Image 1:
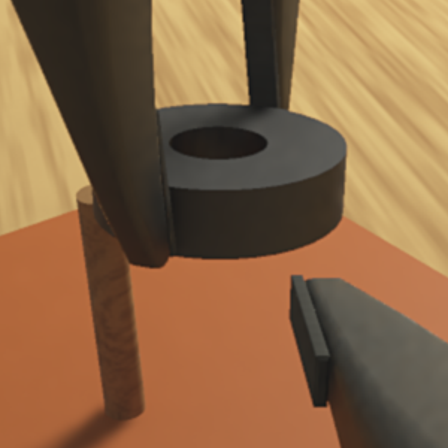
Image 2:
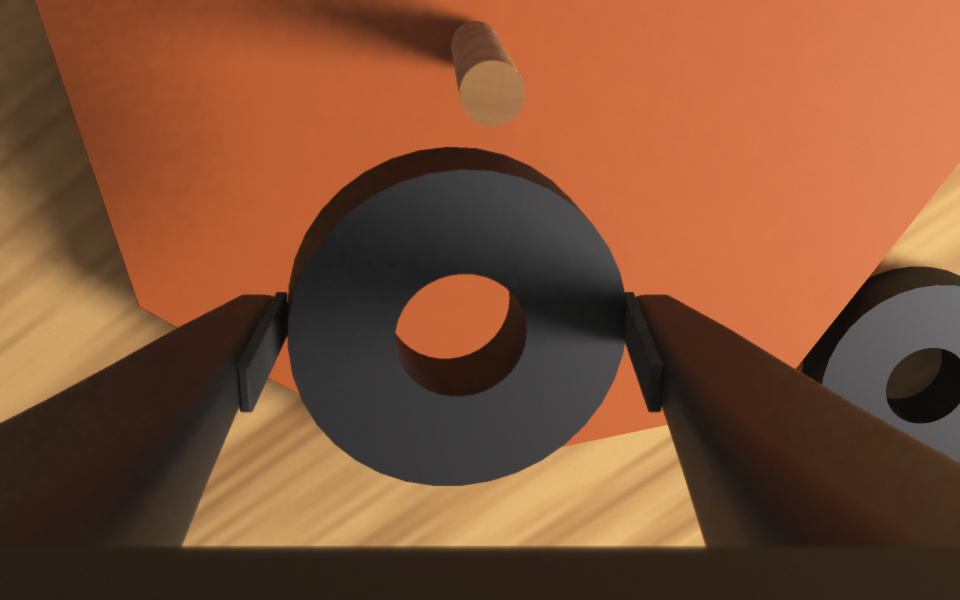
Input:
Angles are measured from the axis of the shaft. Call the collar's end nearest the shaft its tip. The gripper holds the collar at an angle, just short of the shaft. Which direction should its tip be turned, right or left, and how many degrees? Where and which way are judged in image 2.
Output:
Right, 7 degrees
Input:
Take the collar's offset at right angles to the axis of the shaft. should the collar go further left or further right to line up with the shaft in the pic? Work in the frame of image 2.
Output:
further right
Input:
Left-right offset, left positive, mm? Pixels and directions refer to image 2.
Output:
6 mm
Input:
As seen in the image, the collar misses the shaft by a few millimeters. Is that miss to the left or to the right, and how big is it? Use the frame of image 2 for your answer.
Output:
To the left, 6 mm
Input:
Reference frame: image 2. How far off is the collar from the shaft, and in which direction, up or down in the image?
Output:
29 mm down
